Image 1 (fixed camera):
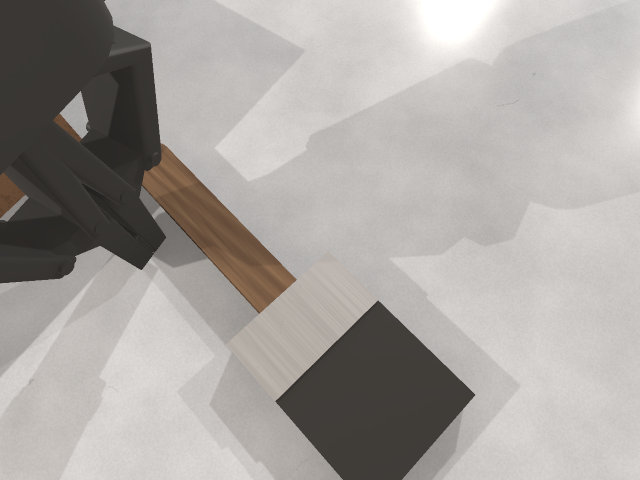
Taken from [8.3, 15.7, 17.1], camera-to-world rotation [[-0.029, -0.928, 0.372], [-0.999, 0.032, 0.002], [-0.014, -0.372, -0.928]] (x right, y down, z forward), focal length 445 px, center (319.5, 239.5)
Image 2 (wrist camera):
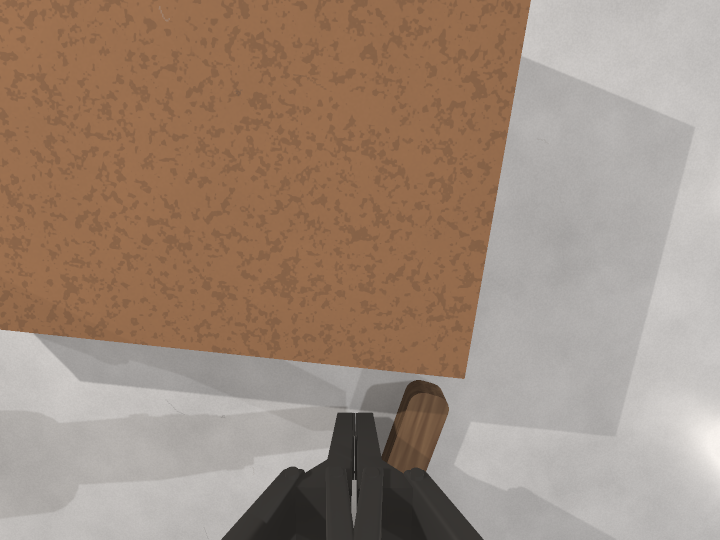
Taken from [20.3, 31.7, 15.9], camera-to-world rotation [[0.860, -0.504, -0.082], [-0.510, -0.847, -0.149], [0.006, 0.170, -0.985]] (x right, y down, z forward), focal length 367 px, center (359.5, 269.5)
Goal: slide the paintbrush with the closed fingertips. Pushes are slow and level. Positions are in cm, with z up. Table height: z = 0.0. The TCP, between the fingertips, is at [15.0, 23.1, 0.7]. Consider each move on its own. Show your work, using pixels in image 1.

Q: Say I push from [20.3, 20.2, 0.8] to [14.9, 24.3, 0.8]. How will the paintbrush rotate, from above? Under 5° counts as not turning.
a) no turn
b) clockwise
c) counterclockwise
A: Center of mass: [293, 313]
Path: [216, 127] to [104, 244]
Looking along the push, its line passes 7.7 cm right of the center of mass.
Pushing on the right turns it counterclockwise.
Answer: c

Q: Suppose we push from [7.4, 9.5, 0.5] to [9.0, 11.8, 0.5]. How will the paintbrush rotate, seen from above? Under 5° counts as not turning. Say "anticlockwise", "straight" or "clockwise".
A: Center of mass: [293, 313]
Path: [511, 440] to [436, 392]
Looking along the push, its line passes 0.4 cm right of the center of mass.
That leaves almost no lever to turn it.
Answer: straight

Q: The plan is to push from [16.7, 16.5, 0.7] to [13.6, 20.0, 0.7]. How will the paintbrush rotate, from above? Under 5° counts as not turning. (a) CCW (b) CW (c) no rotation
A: Center of mass: [293, 313]
Path: [300, 198] to [212, 273]
Looking along the push, its line passes 3.3 cm right of the center of mass.
Pushing on the right turns it counterclockwise.
Answer: a

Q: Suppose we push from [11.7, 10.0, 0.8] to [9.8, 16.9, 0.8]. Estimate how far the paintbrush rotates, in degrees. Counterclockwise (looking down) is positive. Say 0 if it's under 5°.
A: Center of mass: [293, 313]
Path: [478, 313] to [290, 372]
Looking along the push, its line passes 2.0 cm left of the center of mass.
Pushing on the left turns it clockwise.
Answer: -28

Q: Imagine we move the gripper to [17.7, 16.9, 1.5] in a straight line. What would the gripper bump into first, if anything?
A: Path of the gripper's tip: [134, 241] to [288, 167]
Height above the table: 0.7 cm to 1.5 cm
After 0.7 cm, a finger hits the paintbrush at [179, 224].
Answer: The paintbrush
